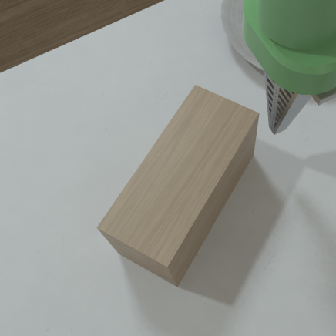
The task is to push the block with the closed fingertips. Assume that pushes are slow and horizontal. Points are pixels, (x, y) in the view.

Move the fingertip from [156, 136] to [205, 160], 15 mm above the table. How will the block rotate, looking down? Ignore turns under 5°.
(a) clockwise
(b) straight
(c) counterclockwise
a
